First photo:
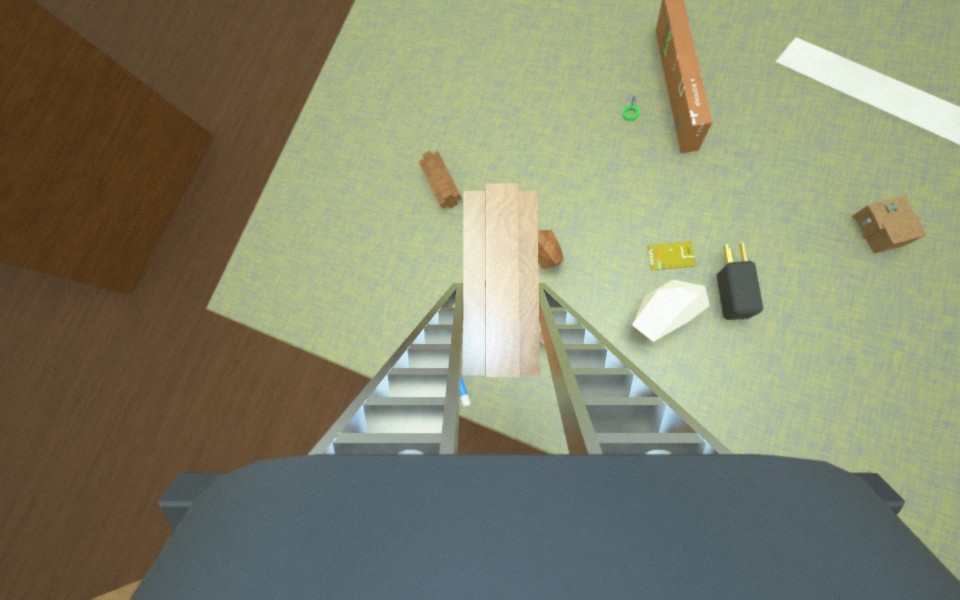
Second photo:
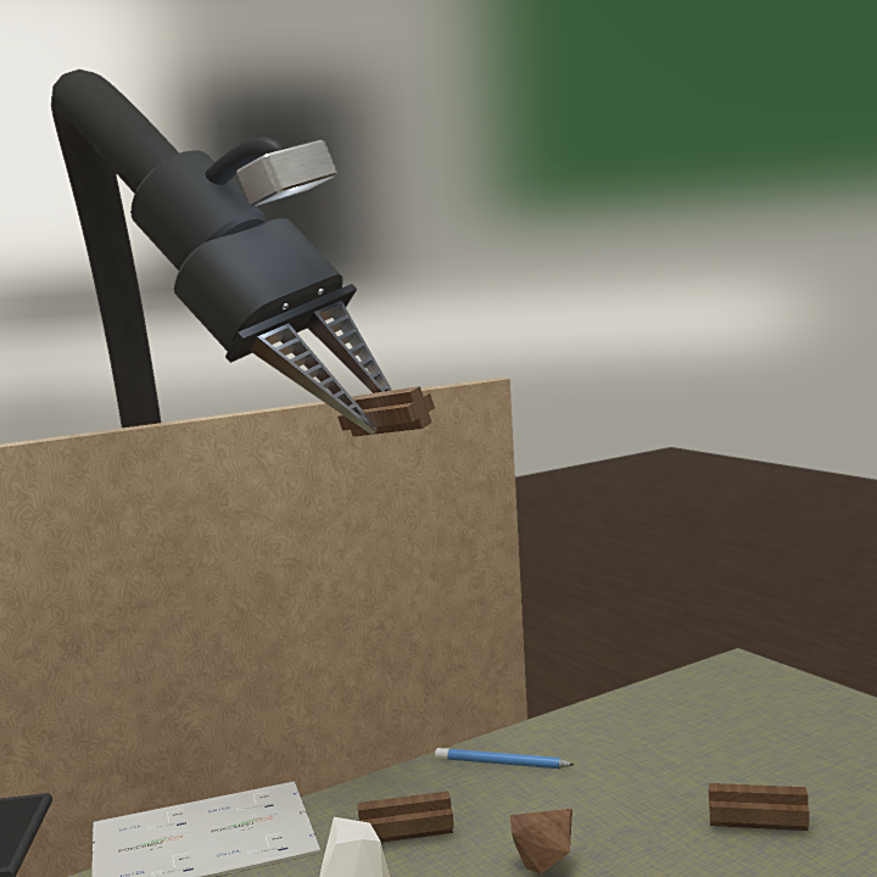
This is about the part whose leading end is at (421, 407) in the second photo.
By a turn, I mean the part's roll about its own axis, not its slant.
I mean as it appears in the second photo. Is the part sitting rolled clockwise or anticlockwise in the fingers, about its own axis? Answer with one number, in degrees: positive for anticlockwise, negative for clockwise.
0
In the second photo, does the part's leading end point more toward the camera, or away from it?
toward
